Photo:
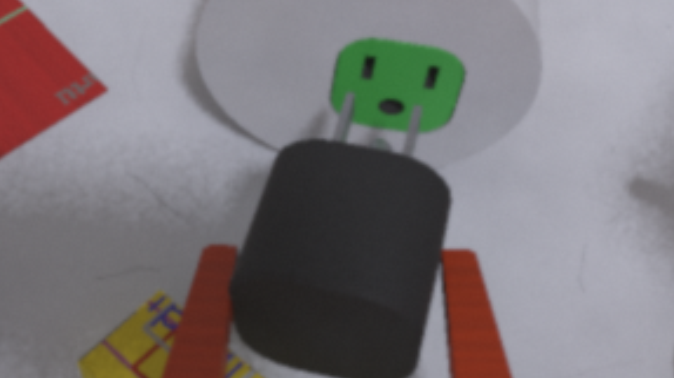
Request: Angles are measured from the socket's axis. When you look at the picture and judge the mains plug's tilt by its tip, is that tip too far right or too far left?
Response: The tip is too far right.

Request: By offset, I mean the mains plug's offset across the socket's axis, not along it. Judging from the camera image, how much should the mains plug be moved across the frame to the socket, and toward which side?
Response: 2 mm toward the right

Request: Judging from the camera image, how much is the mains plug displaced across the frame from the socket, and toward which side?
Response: 2 mm toward the left

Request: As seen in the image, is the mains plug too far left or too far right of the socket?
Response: Too far left

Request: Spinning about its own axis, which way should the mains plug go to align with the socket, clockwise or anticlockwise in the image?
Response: It should go clockwise.

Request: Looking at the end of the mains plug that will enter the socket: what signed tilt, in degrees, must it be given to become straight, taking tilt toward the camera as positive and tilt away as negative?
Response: 2°

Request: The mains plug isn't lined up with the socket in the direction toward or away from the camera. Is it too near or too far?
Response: Too near

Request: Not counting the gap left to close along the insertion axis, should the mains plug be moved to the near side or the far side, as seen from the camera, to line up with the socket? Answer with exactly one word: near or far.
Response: far

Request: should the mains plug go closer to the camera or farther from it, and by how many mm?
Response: farther from the camera, 3 mm
